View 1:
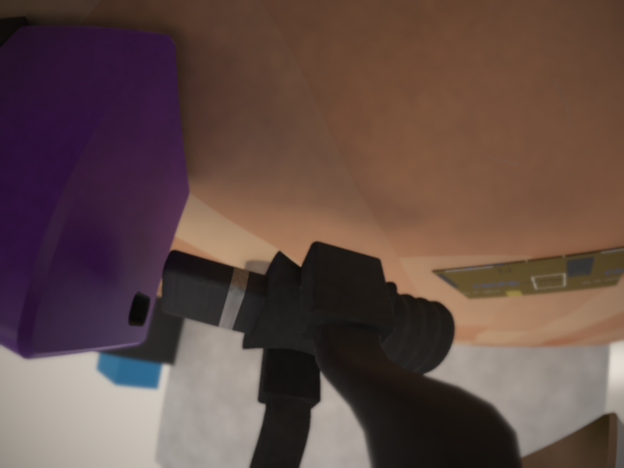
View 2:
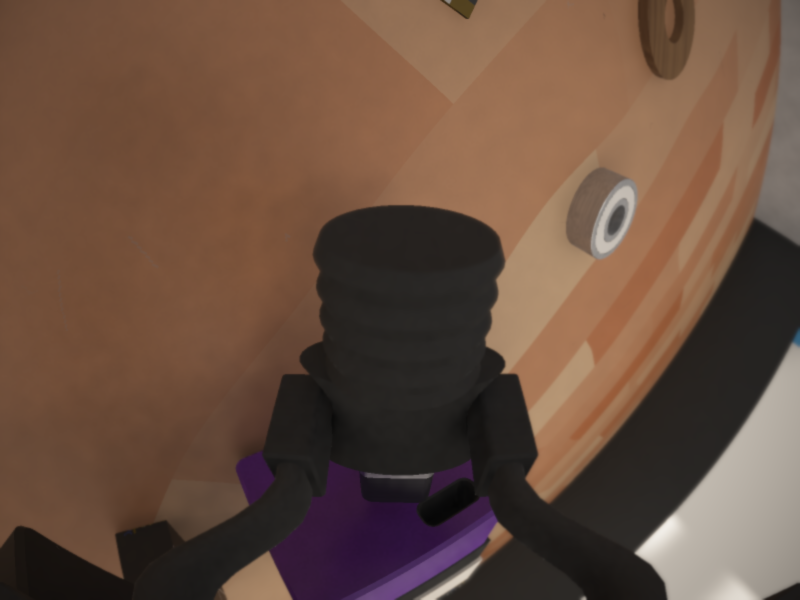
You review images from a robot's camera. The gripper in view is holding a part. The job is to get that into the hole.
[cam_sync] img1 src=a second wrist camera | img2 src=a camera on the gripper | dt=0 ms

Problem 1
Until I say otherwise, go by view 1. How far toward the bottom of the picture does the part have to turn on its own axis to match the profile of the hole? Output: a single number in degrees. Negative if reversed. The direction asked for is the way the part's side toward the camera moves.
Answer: +32.2
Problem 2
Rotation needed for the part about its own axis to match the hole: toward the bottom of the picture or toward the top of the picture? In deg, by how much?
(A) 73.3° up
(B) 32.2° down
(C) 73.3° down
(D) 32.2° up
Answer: B
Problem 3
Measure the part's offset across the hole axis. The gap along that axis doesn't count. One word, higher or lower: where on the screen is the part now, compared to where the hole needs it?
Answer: higher
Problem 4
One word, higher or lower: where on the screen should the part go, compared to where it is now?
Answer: lower
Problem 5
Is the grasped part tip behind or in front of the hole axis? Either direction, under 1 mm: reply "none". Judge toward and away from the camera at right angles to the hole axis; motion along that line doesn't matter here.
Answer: in front
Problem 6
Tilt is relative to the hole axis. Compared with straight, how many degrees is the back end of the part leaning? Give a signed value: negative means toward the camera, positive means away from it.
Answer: +2.0°
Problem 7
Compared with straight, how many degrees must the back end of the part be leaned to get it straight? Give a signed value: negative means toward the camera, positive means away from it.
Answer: -2.0°
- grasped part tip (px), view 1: [166, 281]
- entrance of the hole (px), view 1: [140, 310]
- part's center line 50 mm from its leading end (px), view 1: [385, 333]
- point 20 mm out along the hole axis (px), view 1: [220, 333]
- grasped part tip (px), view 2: [395, 490]
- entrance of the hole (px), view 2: [449, 501]
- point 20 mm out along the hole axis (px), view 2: [460, 463]
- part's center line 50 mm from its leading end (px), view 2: [405, 323]
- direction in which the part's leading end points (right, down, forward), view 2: [-0.03, 0.79, 0.61]
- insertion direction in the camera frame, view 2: [0.00, 0.78, 0.63]
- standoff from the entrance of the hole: 6.6 mm
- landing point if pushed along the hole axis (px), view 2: [395, 501]
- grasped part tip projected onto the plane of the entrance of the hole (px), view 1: [136, 272]
